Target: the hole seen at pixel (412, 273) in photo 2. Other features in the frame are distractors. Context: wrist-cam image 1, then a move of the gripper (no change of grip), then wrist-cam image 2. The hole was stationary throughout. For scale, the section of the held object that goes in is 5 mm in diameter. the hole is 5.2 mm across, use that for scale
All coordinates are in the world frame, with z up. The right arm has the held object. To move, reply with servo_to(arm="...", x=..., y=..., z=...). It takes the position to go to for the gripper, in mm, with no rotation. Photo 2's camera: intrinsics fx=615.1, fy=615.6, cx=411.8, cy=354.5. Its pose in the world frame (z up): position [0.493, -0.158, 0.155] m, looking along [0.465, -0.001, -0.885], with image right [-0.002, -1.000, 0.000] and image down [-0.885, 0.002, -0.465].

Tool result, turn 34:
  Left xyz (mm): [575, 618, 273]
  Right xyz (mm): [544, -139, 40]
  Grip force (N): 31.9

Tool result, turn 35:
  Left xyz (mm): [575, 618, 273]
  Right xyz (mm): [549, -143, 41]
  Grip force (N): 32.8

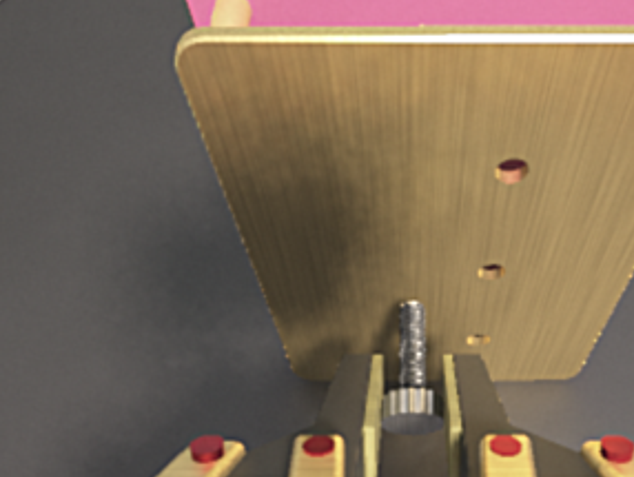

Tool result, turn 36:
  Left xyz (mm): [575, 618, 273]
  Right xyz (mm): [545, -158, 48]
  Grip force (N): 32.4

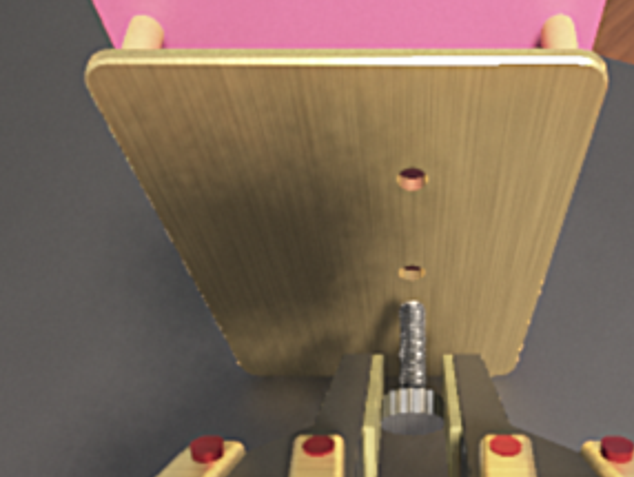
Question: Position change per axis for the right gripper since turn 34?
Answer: [1, -19, 8]

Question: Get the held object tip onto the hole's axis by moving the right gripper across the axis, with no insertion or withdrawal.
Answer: servo_to(arm="right", x=545, y=-158, z=48)

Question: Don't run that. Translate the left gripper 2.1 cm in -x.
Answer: servo_to(arm="left", x=554, y=618, z=273)
